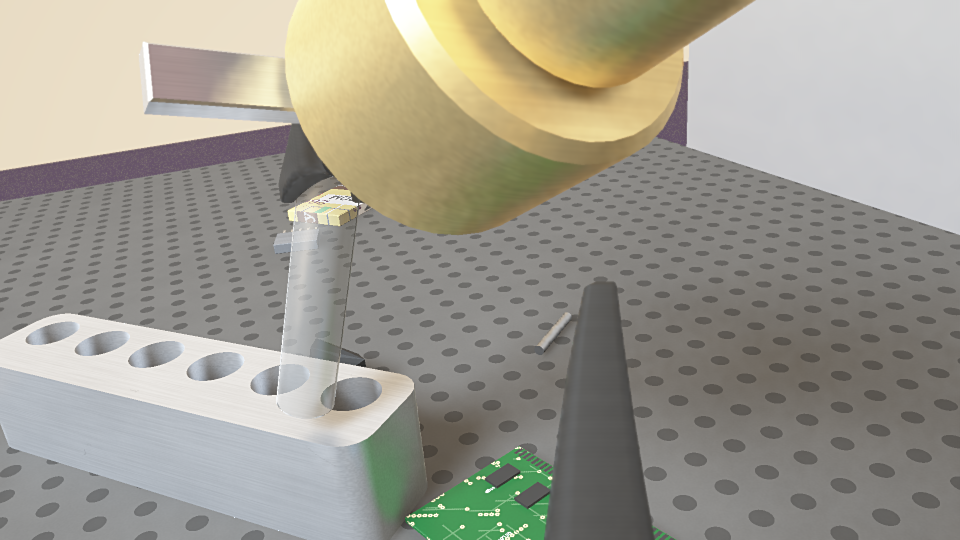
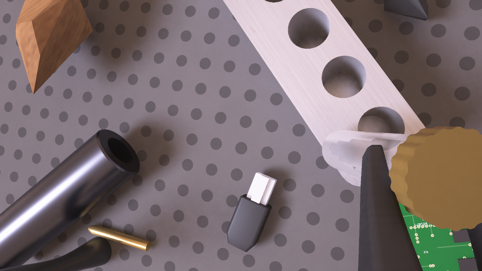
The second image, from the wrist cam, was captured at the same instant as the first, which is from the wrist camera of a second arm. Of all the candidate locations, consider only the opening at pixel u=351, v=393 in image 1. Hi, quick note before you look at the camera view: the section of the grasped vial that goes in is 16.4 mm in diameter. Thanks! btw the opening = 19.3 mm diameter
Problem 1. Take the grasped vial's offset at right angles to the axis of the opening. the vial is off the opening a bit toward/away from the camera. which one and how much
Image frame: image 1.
toward, 13.7 mm

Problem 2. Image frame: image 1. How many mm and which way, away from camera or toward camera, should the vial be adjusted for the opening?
13.7 mm away from the camera.

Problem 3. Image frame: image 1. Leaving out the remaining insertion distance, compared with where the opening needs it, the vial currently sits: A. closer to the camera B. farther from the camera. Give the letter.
A

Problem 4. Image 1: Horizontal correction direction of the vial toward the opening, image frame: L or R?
R

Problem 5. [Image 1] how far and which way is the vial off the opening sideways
13.9 mm left

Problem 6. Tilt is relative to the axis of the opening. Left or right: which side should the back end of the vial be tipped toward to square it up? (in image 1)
Left

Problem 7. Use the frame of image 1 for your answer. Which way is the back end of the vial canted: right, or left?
It's canted right.
